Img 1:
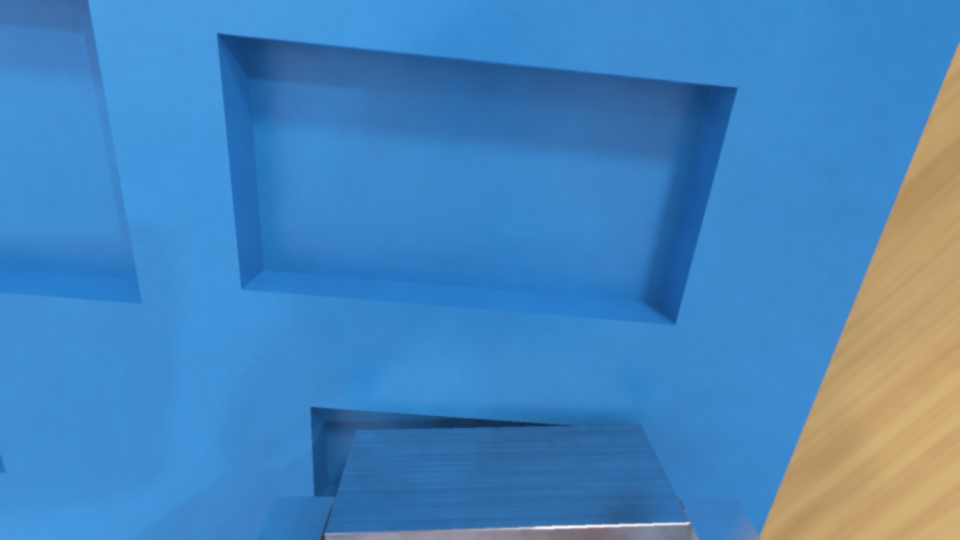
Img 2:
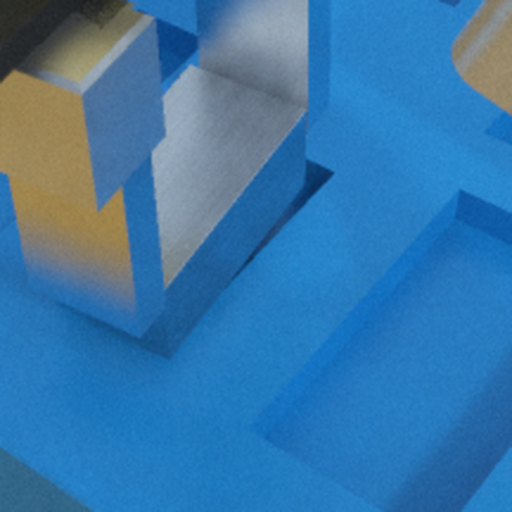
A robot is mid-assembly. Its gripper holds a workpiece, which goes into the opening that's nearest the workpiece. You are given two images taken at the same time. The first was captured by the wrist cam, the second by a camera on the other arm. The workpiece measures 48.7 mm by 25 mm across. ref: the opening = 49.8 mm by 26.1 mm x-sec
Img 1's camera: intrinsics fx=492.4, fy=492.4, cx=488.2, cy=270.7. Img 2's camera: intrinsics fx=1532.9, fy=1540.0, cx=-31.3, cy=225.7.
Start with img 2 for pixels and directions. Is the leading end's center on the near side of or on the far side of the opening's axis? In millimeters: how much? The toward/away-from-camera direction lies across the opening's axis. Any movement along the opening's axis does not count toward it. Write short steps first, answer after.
Img 2: leading end at (182, 243), opening at (205, 220)
Img 1: leading end at (499, 483), opening at (448, 474)
Let g be the gap along the axis, d the offset away from img 2's camera, and s the offset to the right in img 2
s ≈ -4.5 mm
In img 2 it looks -4.3 mm out along the axis: 0.67 g + 0.74 d + 0.01 s = -4.3
In img 1 it looks 9.2 mm across the axis (right is positive): -0.79 d - 0.61 s = 9.2
Solving: g = 2.7 mm, d = -8.2 mm
Answer: Near side, 8.2 mm
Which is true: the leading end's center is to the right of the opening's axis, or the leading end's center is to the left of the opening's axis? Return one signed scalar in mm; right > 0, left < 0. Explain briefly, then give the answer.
Leading end at (182, 243), opening at (205, 220)
Gap along the axis ≈ 2.7 mm
Pushed straight in, it lands at (182, 252)
Its miss has a component of 23.7 px left
Scale that way ≈ 5.24 px/mm
Offset = 23.7 / 5.24 = 4.5 mm
Answer: -4.5
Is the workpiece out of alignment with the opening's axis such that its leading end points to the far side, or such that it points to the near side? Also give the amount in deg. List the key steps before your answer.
Leading end at (182, 243)
20 mm back along its center line: (177, 171)
If it were straight, that would be at (180, 169)
The difference has a component of 2.0 px to the near side
At about 4.01 px/mm, that's 2.0 / 4.01 = 0.5 mm
Its rear end leans asin(0.5 / 20) = 1° that way, so its leading end points to the far side
Answer: Far side, 1°
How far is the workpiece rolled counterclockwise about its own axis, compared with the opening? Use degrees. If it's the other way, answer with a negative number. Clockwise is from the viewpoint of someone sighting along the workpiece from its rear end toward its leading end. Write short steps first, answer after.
Across its leading end, its midline runs from (127, 218) to (239, 269)
Matched to the opening, that would run from (130, 214) to (236, 272)
So it's rolled about 5° counterclockwise
Answer: 5
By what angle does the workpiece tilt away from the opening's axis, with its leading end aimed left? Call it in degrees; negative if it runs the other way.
-1
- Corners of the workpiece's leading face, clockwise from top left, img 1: (356, 429), (640, 423), (624, 530), (368, 538)
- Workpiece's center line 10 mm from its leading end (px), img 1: (502, 530)
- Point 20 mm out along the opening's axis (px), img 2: (204, 147)
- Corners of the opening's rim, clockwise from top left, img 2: (72, 268), (226, 119), (335, 172), (182, 333)
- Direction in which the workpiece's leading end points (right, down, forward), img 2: [0.14, 0.65, 0.75]
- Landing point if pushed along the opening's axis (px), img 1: (498, 472)
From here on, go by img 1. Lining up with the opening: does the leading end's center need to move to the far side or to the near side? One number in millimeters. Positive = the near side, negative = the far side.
-0.8
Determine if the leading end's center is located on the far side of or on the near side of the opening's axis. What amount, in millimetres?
Near side, 0.8 mm
